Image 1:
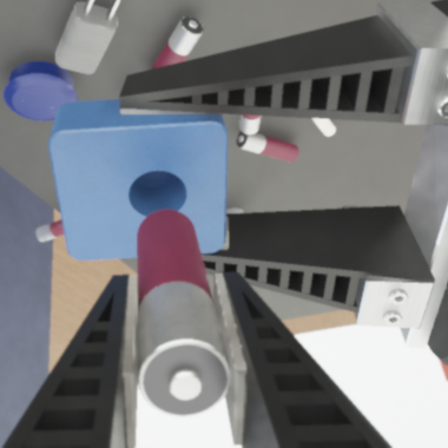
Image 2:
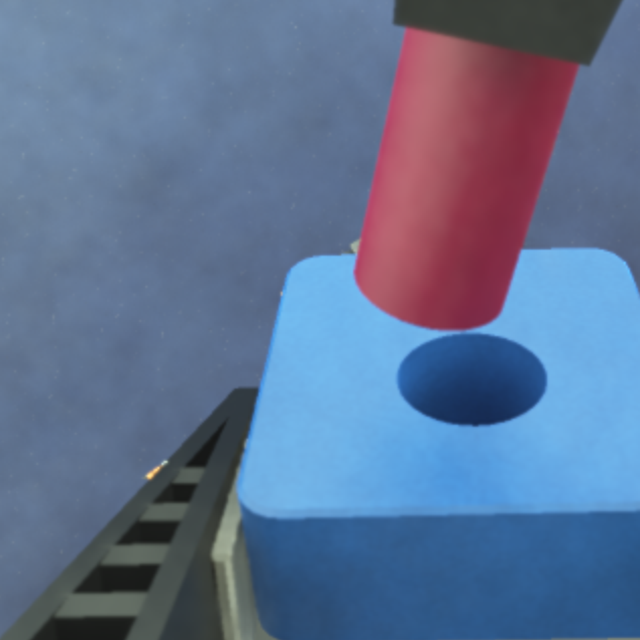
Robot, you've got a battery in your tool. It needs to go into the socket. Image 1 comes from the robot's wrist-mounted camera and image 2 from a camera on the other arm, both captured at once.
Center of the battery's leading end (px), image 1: [166, 235]
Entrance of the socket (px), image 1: [157, 195]
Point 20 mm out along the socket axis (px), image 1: [161, 247]
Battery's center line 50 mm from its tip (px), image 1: [185, 381]
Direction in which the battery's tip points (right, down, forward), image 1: [-0.03, -0.31, 0.95]
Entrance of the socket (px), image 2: [471, 376]
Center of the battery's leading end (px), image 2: [428, 287]
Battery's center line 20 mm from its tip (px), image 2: [480, 89]
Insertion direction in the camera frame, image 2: [0.04, 0.89, 0.45]
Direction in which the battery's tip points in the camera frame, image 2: [-0.20, 0.87, 0.45]
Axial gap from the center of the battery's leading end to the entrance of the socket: 11 mm
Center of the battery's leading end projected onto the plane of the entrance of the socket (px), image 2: [431, 386]
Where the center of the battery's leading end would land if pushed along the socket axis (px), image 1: [164, 207]

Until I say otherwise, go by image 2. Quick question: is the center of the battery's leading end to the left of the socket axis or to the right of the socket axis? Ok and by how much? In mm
Left, 4 mm

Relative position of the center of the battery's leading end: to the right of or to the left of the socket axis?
Left

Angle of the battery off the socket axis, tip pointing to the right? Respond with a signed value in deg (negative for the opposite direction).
-14

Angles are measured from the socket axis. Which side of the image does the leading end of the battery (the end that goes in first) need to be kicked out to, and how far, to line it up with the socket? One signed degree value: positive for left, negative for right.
-14°

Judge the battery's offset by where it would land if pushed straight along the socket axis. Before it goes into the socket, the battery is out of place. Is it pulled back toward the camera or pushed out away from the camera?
Pulled back

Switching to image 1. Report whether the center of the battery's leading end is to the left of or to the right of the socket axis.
Right

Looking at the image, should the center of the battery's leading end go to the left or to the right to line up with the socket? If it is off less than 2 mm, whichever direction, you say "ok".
ok

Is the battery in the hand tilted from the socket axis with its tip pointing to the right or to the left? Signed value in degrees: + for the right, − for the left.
-1

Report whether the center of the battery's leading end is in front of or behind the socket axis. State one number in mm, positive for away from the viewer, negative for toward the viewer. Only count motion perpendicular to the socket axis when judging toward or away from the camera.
+4

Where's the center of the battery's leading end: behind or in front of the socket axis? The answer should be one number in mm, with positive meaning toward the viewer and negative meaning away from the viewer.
-4
